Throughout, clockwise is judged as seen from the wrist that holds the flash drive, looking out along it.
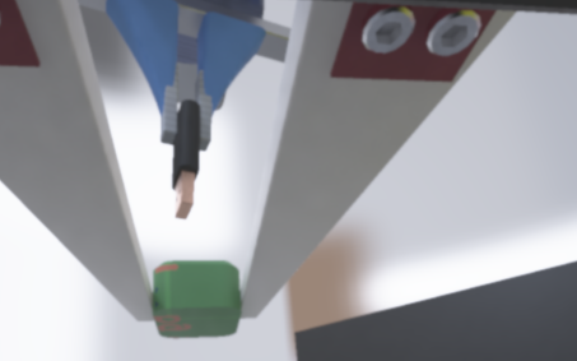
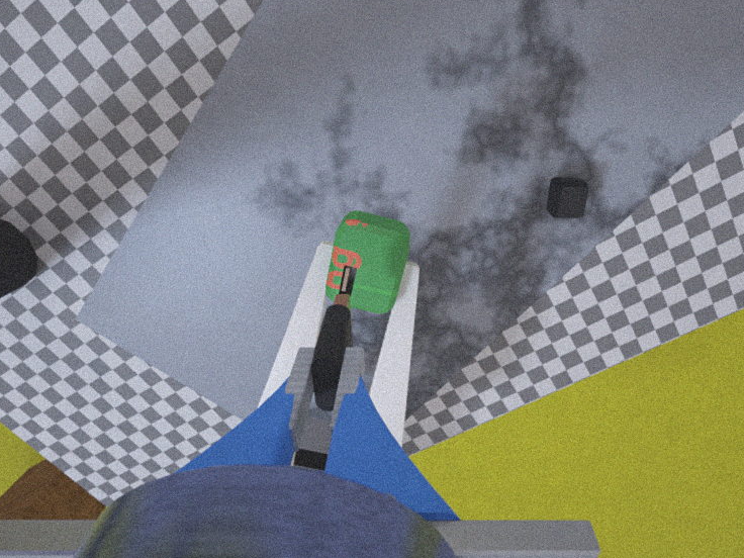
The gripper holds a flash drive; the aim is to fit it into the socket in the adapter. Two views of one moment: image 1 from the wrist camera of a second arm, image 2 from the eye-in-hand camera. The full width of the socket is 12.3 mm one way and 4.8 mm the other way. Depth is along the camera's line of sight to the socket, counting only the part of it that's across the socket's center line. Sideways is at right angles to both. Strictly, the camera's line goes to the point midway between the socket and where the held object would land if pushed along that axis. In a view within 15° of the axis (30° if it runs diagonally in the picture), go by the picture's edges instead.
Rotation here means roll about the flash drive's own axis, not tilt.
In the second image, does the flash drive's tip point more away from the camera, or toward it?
away
